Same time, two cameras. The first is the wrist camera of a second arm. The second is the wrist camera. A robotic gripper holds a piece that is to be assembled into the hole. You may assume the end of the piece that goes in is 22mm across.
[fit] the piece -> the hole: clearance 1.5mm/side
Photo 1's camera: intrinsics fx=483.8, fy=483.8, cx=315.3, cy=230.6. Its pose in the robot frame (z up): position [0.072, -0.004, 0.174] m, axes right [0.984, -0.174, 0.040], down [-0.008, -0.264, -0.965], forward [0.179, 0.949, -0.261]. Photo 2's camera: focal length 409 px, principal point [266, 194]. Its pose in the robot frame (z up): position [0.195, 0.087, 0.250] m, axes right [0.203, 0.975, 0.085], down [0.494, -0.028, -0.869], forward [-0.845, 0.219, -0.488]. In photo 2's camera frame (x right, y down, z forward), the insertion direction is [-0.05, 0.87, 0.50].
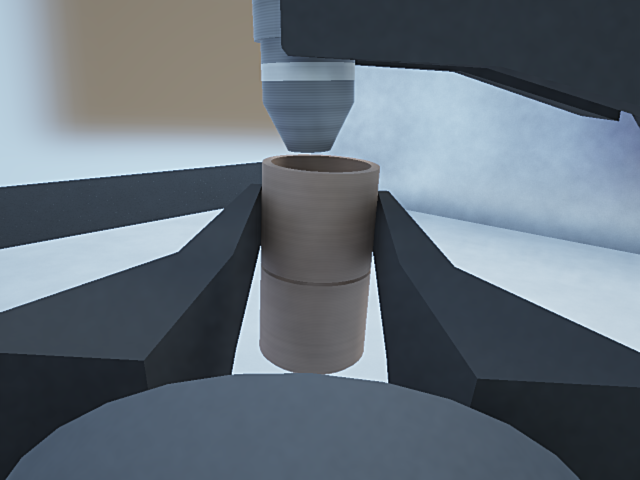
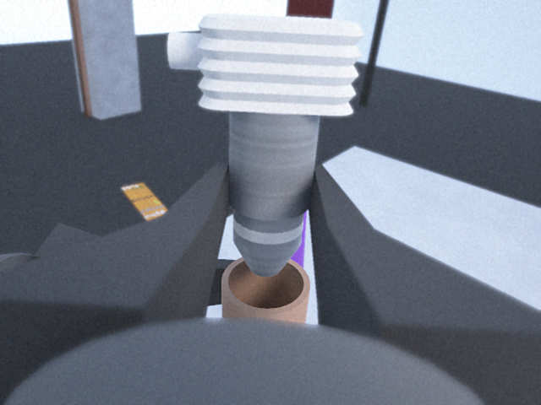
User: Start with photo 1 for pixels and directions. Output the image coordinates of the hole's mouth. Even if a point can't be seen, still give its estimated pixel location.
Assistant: [321, 163]
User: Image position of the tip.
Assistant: [309, 149]
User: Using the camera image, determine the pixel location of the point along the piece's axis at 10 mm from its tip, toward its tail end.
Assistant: [308, 108]
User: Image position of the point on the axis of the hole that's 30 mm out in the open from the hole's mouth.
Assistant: [328, 34]
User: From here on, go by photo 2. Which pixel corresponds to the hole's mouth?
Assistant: [266, 280]
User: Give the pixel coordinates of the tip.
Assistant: [265, 267]
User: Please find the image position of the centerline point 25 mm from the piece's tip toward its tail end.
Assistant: [269, 200]
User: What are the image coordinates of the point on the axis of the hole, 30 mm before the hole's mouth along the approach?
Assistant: [271, 203]
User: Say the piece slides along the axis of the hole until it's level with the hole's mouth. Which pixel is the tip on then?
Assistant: [264, 274]
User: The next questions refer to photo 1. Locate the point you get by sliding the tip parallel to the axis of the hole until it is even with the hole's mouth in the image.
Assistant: [308, 162]
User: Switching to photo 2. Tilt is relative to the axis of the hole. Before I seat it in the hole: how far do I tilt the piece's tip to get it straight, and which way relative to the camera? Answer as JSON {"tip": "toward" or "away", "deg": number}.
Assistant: {"tip": "away", "deg": 3}
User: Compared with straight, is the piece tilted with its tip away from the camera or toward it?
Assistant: It's tilted with its tip toward the camera.
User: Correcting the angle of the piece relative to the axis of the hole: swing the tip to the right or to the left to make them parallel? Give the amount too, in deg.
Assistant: 0°
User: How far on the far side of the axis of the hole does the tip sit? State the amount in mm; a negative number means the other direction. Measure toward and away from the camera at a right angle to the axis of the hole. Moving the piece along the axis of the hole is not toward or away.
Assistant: 3
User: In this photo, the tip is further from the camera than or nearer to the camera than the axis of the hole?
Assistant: further
